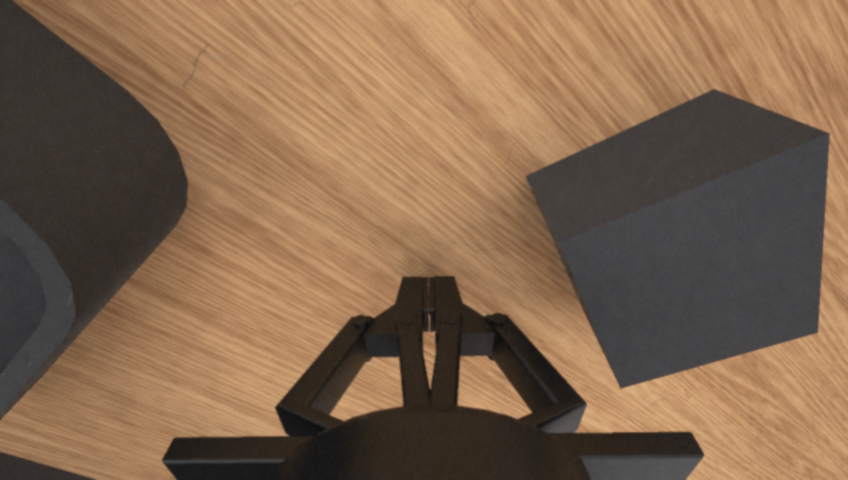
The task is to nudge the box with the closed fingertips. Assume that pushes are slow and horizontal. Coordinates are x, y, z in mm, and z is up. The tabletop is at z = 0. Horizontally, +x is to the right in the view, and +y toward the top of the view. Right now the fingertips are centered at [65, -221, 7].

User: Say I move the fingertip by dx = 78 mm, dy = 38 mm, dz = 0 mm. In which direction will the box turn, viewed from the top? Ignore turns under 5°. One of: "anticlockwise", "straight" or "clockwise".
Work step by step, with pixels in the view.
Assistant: The push goes from [428, 287] to [665, 200].
In the view, it goes mostly right.
The center of mass is at [663, 250]. Projected to the push's height, it's at [645, 229].
The push's line passes above the center of mass.
Pushing right, above the center of mass, turns it clockwise.
Answer: clockwise
